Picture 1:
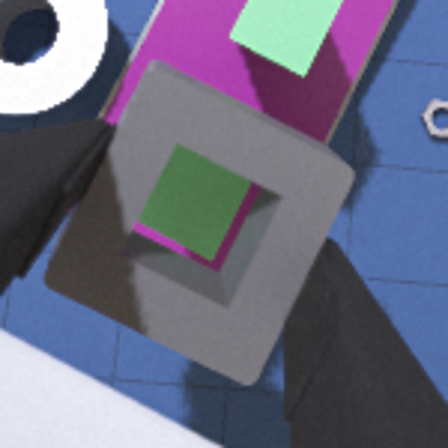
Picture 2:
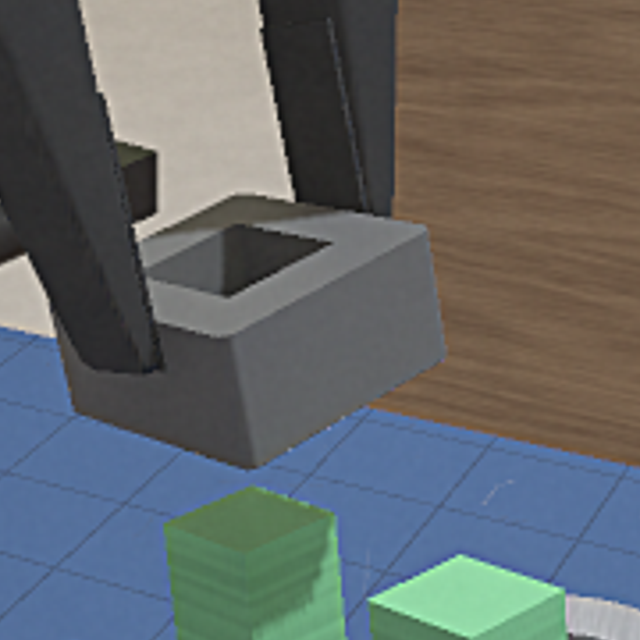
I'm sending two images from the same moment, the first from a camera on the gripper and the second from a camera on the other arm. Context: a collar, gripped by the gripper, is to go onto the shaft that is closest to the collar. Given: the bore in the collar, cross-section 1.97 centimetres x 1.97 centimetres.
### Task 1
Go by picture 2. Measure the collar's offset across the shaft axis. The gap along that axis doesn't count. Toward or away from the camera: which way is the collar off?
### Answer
Toward the camera
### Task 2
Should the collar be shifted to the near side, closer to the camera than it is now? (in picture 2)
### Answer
No
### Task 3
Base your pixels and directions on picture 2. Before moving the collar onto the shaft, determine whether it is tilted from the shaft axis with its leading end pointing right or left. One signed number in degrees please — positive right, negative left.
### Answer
+5
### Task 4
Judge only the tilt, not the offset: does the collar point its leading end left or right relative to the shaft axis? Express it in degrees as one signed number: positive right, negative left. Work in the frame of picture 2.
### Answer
+5
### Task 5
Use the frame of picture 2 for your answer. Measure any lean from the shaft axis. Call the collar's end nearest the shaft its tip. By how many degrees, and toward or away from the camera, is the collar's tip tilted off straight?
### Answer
5 degrees, away from the camera.
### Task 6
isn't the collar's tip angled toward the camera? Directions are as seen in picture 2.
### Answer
no
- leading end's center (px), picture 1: (196, 199)
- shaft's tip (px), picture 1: (193, 200)
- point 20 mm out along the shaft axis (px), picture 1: (187, 220)
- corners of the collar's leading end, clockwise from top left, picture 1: (152, 56), (335, 150), (240, 344), (51, 249)
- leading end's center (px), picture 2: (256, 384)
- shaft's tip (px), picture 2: (248, 518)
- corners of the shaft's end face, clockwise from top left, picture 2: (163, 523), (251, 484), (334, 512), (244, 553)
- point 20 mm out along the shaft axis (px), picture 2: (235, 389)
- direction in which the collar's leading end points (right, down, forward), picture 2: [0.22, 0.89, 0.39]
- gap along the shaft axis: 2.15 cm
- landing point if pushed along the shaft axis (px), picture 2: (270, 524)
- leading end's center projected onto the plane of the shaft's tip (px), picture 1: (202, 180)
